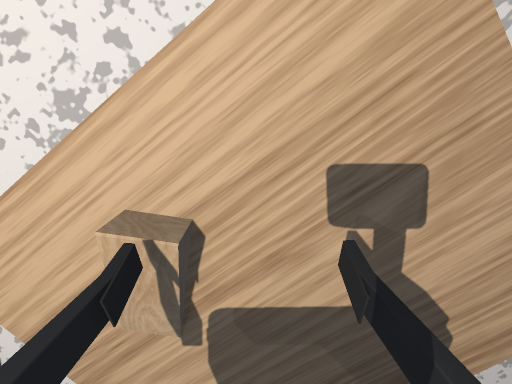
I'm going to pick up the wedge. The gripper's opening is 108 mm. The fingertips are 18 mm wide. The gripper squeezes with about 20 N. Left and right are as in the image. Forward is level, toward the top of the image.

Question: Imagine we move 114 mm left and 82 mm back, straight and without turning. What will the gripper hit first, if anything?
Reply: Nothing

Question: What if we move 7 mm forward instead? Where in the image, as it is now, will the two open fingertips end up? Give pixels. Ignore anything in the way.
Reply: (136, 243) and (341, 240)

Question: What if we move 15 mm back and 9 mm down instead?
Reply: (148, 270) and (333, 268)
